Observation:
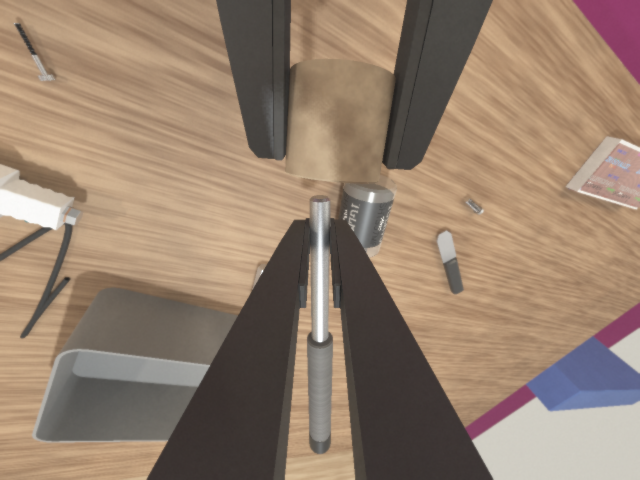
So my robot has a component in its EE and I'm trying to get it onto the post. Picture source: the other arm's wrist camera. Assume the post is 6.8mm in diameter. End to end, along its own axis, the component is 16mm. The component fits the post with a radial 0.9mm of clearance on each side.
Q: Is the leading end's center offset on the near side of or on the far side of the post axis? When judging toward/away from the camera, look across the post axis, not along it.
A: near side

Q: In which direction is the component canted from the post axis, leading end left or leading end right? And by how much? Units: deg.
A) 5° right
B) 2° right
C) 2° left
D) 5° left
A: D

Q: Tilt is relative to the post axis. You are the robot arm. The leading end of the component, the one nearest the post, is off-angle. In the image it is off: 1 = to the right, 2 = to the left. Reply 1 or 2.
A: 2

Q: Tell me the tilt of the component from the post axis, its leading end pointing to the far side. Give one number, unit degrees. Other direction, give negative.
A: -4

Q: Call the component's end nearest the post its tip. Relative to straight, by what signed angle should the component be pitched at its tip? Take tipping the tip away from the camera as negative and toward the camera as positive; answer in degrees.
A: -4°

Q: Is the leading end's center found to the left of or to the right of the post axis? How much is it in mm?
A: right, 3 mm

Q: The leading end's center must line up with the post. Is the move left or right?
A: left
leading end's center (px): (331, 176)
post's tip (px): (320, 196)
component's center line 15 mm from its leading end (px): (341, 87)
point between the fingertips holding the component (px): (334, 160)
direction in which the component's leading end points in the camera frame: [-0.09, 0.94, 0.33]
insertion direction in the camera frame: [0.00, 0.92, 0.40]
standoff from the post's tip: 12 mm
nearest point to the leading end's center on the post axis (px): (320, 159)
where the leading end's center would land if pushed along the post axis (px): (330, 233)
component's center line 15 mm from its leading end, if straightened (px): (333, 85)
